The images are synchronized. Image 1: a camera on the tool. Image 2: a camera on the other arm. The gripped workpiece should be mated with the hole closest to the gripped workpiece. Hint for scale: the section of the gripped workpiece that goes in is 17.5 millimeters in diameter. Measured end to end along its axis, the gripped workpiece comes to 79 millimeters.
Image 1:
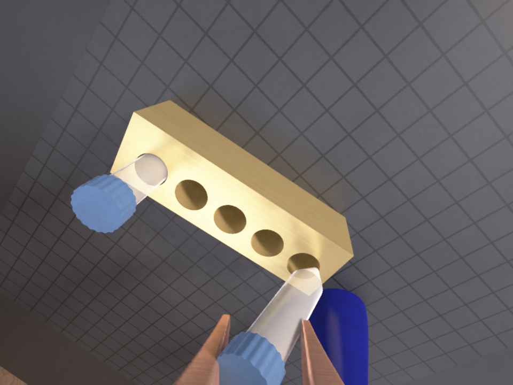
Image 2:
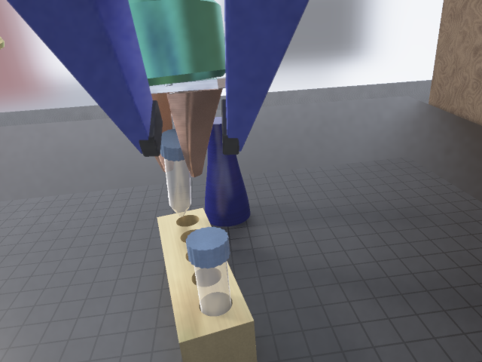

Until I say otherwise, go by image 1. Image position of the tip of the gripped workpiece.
[314, 270]
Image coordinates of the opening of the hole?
[303, 266]
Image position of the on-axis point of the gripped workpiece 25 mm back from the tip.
[299, 294]
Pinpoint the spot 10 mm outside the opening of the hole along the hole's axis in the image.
[302, 278]
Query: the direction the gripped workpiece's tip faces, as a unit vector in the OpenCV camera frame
[0.48, -0.22, 0.85]
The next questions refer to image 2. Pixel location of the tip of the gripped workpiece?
[181, 214]
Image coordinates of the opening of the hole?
[187, 220]
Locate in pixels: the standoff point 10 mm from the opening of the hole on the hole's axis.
[186, 209]
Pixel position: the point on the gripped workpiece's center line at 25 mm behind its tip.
[179, 194]
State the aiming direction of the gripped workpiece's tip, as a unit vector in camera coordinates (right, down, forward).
[-0.07, 0.72, 0.69]
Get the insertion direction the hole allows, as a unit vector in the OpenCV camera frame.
[0.07, 0.91, 0.40]
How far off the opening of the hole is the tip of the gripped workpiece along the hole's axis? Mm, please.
3 mm
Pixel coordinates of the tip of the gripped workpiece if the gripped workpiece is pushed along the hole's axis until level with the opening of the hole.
[181, 218]
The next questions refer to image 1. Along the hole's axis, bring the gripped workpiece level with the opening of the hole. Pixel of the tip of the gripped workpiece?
[314, 266]
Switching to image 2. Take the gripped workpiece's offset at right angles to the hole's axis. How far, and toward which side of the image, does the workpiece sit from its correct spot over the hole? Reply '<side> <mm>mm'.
left 4mm
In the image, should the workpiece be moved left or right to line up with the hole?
Right
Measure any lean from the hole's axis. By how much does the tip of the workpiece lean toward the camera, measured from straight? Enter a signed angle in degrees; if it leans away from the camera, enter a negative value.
-22°
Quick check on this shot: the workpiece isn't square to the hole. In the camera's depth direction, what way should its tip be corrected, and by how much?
Toward the camera, 22°
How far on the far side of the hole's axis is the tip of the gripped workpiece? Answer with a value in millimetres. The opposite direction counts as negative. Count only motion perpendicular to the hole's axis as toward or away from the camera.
5
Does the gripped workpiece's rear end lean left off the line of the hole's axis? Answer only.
No
